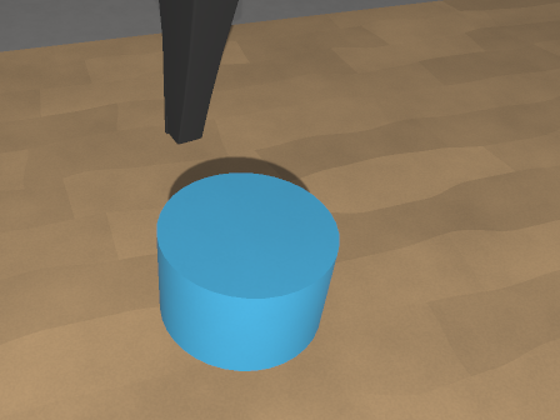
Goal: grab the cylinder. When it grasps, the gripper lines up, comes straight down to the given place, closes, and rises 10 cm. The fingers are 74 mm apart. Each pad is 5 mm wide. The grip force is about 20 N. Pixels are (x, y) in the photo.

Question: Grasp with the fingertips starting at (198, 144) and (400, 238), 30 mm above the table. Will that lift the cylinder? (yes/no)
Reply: no
